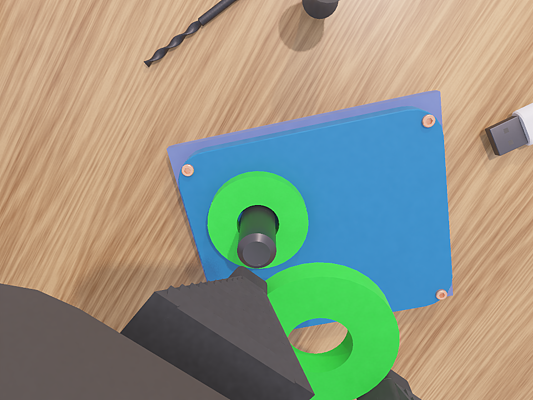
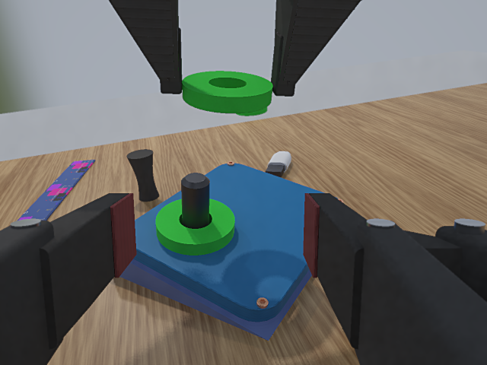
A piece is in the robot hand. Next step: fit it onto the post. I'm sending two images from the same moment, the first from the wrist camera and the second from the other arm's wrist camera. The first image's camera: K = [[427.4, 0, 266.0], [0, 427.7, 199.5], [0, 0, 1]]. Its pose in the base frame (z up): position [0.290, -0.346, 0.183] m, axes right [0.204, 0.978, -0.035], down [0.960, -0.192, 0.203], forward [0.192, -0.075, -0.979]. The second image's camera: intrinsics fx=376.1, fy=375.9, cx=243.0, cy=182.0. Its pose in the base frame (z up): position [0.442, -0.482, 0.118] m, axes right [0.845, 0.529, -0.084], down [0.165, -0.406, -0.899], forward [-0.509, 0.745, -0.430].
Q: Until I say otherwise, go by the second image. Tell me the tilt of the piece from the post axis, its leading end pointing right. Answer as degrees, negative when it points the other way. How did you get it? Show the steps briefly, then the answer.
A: Leading end at (227, 98)
10 mm back along its center line: (228, 75)
If it were straight, that would be at (228, 75)
The difference has a component of 0.1 px left
At about 2.36 px/mm, that's 0.1 / 2.36 = 0.0 mm
Its tail end leans asin(0.0 / 10) = 0° that way
Final answer: 0

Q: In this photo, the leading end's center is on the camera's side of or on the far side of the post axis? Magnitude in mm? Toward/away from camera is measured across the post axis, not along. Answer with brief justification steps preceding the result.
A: The second image: leading end at (227, 98), post at (195, 177)
The first image: leading end at (316, 328), post at (256, 253)
Let g be the gap along the axis, d the offset away from the second image's camera, and s the offset to the right in the second image
s ≈ 13.6 mm
In the second image it looks 34.7 mm out along the axis: 0.86 g + 0.5 d - 0.02 s = 34.7
In the first image it looks 18.2 mm out along the axis: 0.48 g - 0.68 d + 0.56 s = 18.2
Solving: g = 35.2 mm, d = 9.3 mm
Final answer: Far side, 9.3 mm

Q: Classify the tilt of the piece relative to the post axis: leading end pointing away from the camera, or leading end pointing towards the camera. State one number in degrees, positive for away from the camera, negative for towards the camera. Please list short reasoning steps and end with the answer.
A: Leading end at (227, 98)
10 mm back along its center line: (228, 75)
If it were straight, that would be at (228, 75)
The difference has a component of 0.0 px away from the camera
At about 0.64 px/mm, that's 0.0 / 0.64 = 0.0 mm
Its tail end leans asin(0.0 / 10) = 0° that way
Final answer: 0
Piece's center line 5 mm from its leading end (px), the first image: (318, 341)
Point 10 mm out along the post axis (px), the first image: (255, 269)
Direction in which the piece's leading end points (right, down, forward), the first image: [0.00, -0.36, 0.93]
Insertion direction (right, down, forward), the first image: [0.00, -0.36, 0.93]
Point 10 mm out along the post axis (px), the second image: (195, 158)
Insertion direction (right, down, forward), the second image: [-0.06, 0.86, 0.51]
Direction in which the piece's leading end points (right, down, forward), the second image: [-0.06, 0.86, 0.51]
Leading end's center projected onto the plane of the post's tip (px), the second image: (224, 168)
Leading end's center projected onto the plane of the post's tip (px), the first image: (304, 260)
